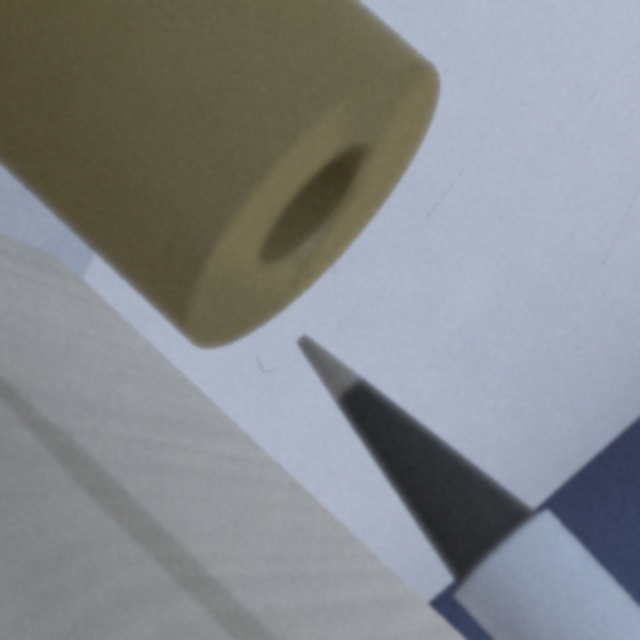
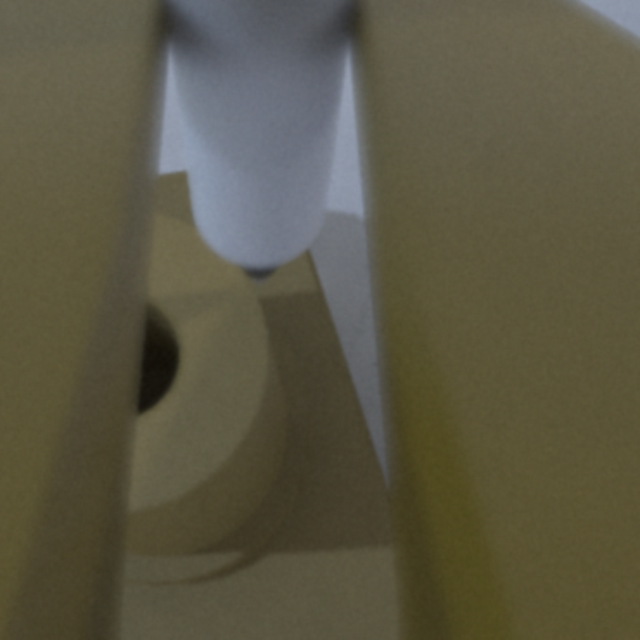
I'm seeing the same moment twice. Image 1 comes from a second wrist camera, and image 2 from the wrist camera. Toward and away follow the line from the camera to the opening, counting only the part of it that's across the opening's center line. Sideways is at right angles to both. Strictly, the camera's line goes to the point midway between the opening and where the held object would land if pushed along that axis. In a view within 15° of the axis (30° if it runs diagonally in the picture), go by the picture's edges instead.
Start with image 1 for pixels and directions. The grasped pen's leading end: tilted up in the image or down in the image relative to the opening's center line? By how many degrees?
up, 4 degrees

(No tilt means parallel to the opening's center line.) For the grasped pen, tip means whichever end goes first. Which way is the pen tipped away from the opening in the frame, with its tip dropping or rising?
rising

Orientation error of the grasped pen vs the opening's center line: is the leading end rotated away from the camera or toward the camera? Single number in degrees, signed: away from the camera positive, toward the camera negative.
0

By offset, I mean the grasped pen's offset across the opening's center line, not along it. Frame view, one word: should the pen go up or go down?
up

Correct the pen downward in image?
No

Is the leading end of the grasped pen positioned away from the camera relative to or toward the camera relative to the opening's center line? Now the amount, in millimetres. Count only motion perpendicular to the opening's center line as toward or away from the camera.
away, 10 mm
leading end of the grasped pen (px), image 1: (301, 338)
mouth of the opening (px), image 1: (315, 210)
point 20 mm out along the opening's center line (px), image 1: (558, 430)
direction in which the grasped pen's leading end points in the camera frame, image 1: [-0.66, -0.73, 0.15]
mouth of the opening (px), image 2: (116, 355)
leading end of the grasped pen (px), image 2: (259, 278)
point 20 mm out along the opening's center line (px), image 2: (68, 280)
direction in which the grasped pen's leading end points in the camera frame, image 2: [0.00, 0.39, 0.92]
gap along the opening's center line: 2 mm
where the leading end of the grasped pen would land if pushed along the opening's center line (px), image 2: (261, 286)
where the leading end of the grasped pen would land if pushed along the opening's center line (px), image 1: (278, 318)

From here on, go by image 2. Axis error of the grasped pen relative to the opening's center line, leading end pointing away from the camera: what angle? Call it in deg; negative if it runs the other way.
+3

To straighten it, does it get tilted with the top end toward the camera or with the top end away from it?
Top away
